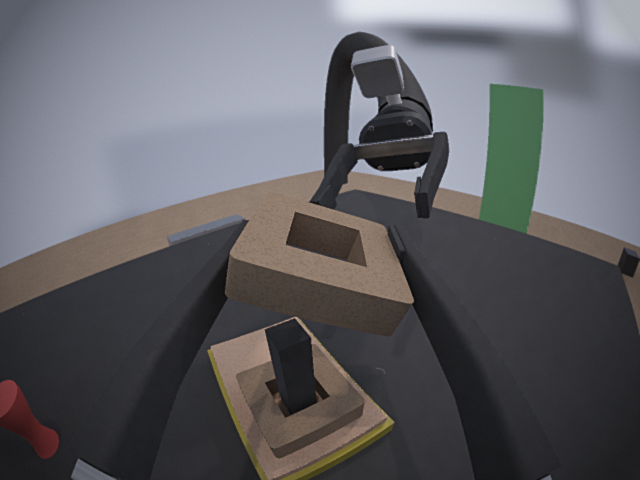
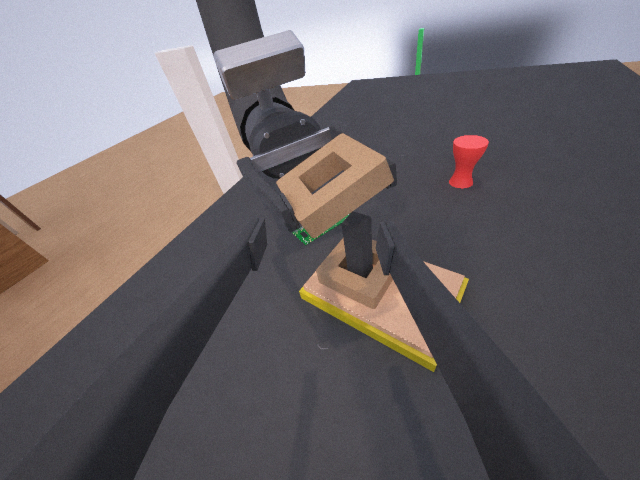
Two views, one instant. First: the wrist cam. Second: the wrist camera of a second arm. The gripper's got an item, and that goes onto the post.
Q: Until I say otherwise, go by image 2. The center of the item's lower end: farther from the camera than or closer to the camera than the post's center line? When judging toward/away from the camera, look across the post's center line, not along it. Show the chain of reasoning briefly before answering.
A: Image 2: bottom at (334, 190), post at (356, 220)
Image 1: bottom at (315, 269), post at (287, 333)
Let g be the gap along the axis, d the offset away from image 2's camera, and s the offset to the right in image 2
s ≈ -12.7 mm
In image 2 it looks 20.5 mm out along the axis: 0.77 g + 0.64 d + 0.03 s = 20.5
In image 1 it looks 23.1 mm out along the axis: 0.73 g - 0.56 d + 0.39 s = 23.1
Solving: g = 33.0 mm, d = -7.1 mm
=> closer
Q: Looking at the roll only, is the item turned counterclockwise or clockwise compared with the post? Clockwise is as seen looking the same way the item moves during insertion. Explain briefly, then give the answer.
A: Across its bottom, its midline runs from (298, 216) to (370, 163)
Matched to the post, that would run from (311, 223) to (354, 160)
So it's rolled about 32° clockwise
=> clockwise
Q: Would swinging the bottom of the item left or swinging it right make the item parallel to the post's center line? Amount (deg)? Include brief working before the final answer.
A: Bottom at (334, 190)
10 mm back along its center line: (327, 178)
If it were straight, that would be at (332, 176)
The difference has a component of 5.2 px left
At about 1.61 px/mm, that's 5.2 / 1.61 = 3.2 mm
Its top leans asin(3.2 / 10) = 19° that way, so its bottom points right
=> left, 19 deg
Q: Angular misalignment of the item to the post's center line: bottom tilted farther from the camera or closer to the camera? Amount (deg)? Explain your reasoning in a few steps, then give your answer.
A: Bottom at (334, 190)
10 mm back along its center line: (327, 178)
If it were straight, that would be at (332, 176)
The difference has a component of 0.5 px closer to the camera
At about 0.82 px/mm, that's 0.5 / 0.82 = 0.6 mm
Its top leans asin(0.6 / 10) = 3° that way, so its bottom points farther from the camera
=> farther, 3 deg
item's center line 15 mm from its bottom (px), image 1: (327, 237)
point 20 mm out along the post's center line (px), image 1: (282, 299)
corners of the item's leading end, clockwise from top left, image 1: (261, 220), (372, 252), (393, 338), (222, 297)
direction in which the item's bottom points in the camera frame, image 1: [-0.29, 0.84, 0.46]
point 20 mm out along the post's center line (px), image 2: (354, 198)
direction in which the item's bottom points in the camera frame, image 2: [0.47, 0.60, 0.64]
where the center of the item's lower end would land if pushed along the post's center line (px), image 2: (339, 228)
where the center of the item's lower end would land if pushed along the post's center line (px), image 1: (318, 331)
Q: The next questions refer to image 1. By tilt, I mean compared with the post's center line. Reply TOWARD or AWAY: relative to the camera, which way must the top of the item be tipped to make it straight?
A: AWAY
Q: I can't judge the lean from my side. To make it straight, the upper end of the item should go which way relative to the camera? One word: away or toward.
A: away
